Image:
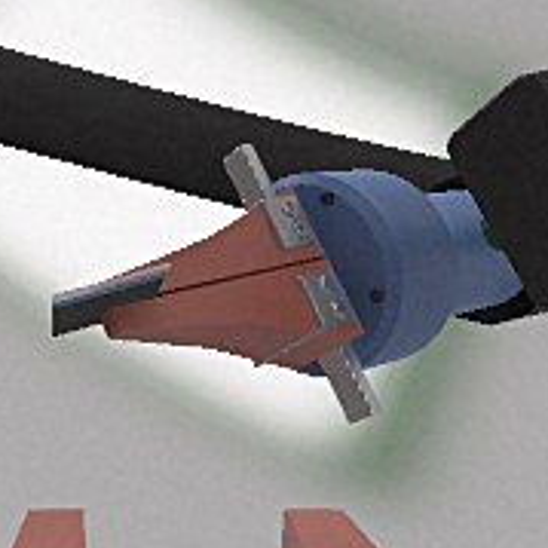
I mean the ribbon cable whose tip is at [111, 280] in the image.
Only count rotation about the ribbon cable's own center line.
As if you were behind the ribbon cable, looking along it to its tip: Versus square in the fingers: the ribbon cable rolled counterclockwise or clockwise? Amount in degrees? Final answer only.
Counterclockwise, 4.5°

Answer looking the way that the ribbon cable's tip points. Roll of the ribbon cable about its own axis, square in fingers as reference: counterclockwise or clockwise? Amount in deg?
Counterclockwise, 4.5°

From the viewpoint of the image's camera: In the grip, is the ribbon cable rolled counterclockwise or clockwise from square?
Clockwise

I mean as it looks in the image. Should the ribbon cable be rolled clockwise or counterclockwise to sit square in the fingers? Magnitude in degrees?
Counterclockwise, 4.5°
